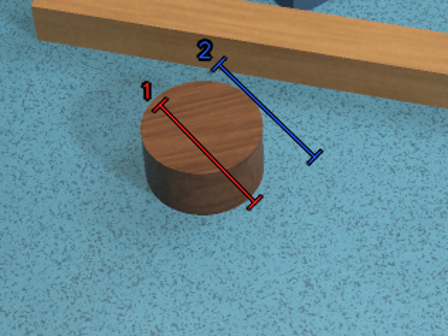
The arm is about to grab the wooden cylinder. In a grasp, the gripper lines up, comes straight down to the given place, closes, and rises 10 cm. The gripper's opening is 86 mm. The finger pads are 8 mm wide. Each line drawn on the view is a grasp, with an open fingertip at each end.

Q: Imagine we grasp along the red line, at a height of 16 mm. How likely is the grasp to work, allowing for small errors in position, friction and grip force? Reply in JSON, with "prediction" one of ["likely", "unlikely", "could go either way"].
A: {"prediction": "likely"}
